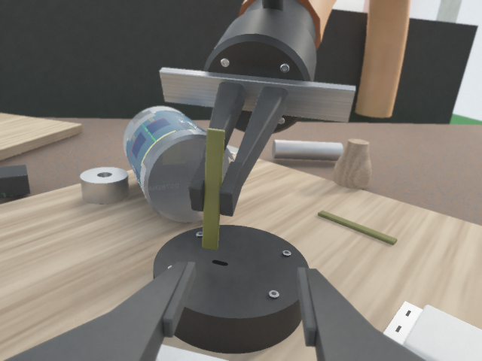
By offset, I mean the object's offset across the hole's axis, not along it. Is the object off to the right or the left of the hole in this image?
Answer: The left
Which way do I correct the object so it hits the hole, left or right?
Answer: right
